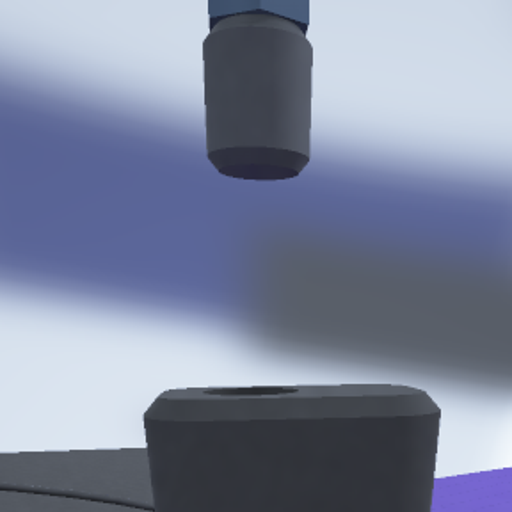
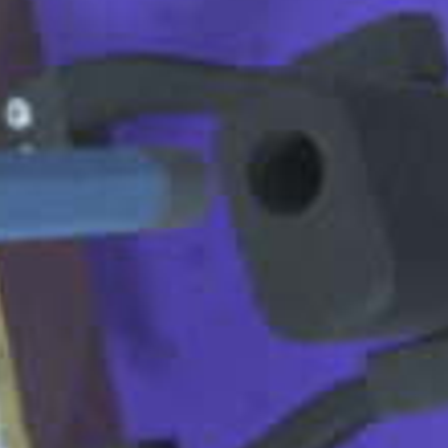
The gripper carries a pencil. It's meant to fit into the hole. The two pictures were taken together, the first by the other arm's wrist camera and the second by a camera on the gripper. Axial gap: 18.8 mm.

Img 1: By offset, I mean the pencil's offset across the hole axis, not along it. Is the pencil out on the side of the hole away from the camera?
No
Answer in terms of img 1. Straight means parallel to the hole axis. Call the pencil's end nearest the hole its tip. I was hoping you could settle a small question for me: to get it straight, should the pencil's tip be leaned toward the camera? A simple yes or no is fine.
Yes
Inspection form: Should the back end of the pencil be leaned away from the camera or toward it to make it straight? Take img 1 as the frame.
The back end should be leaned 2.0° away from the camera.
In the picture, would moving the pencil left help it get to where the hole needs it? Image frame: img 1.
Yes
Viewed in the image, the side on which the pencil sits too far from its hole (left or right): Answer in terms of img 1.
Right
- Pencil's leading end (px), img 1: (258, 172)
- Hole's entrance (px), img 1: (250, 391)
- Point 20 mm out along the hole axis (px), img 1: (241, 159)
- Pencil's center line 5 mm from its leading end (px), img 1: (258, 101)
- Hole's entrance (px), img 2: (284, 172)
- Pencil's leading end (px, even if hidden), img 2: (184, 186)
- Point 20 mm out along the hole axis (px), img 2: (182, 170)
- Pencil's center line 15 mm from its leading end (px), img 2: (97, 191)
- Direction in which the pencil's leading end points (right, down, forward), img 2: [0.77, -0.04, 0.64]
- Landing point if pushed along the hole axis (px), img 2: (279, 188)
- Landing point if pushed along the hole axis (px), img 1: (265, 391)
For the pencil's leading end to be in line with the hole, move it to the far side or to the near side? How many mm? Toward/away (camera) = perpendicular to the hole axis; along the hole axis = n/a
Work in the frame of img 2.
1 mm to the near side
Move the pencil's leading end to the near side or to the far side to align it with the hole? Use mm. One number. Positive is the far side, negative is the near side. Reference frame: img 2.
-1
